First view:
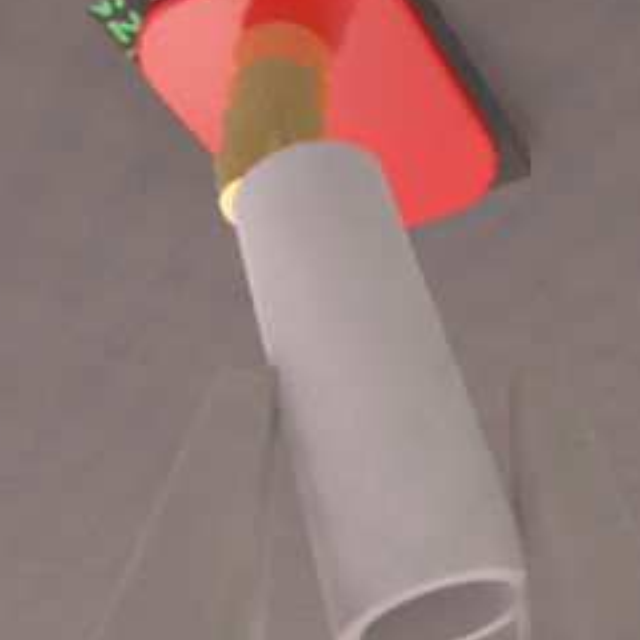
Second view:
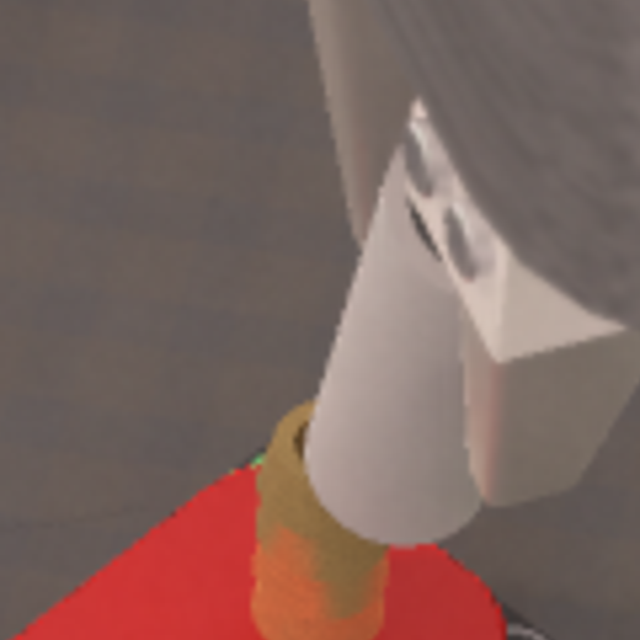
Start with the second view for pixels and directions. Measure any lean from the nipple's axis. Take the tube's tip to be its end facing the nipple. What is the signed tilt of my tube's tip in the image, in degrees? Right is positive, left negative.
-6.2°
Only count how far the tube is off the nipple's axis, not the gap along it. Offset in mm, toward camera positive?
3 mm
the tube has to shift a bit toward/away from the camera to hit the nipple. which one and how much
away, 3 mm
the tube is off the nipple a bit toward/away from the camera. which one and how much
toward, 3 mm
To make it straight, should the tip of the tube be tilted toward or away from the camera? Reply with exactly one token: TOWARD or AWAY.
TOWARD
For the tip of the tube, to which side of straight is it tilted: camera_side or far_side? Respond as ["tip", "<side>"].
["tip", "far_side"]
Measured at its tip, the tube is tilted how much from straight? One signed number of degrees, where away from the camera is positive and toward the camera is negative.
+14.9°
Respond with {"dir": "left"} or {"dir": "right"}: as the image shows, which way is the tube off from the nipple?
{"dir": "right"}
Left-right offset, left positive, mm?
-7 mm
